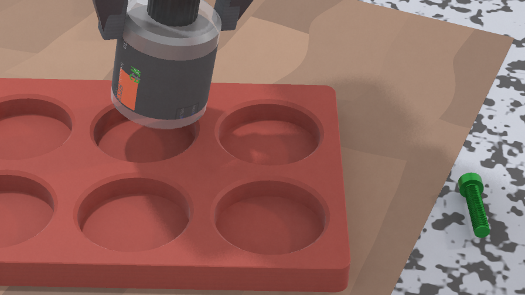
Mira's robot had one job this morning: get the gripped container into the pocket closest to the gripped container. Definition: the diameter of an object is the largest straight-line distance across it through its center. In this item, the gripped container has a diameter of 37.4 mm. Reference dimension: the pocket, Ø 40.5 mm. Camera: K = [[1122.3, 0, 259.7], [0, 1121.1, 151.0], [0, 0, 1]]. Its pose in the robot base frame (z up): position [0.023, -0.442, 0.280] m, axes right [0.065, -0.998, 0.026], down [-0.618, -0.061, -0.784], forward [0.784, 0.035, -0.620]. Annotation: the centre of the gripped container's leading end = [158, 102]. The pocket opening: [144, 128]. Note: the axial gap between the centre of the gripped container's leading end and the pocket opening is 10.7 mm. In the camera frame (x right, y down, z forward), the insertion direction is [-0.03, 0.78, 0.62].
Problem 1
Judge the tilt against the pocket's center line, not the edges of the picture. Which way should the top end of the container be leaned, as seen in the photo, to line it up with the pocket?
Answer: Left
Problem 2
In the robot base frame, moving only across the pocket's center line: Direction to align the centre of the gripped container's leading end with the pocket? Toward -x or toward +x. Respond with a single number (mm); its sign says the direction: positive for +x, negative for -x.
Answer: -3
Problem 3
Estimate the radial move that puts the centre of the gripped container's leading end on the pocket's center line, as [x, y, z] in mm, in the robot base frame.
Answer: [-2.8, 5.2, 0.0]
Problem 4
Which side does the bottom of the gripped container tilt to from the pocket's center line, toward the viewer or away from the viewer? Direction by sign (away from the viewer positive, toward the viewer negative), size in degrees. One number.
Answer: 1
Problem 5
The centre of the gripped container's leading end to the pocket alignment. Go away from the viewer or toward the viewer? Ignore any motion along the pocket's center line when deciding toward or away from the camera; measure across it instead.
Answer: Toward
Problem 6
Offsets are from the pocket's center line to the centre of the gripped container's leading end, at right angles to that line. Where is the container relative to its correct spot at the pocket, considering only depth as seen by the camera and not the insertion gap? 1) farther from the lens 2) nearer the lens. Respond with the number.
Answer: 1
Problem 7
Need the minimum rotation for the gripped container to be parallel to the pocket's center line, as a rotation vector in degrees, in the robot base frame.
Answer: [-9, 0, 0]
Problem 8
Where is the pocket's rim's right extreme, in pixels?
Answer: [196, 126]
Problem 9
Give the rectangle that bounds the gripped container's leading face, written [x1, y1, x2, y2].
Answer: [115, 77, 200, 129]
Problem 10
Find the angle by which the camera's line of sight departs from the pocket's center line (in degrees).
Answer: 53
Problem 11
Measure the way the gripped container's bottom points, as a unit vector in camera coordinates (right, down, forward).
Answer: [-0.18, 0.77, 0.61]
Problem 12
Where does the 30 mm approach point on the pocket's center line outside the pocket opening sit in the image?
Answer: [141, 64]
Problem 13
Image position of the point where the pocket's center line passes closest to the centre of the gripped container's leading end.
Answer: [143, 106]
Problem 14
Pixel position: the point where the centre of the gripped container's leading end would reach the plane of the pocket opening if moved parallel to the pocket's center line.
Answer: [159, 124]
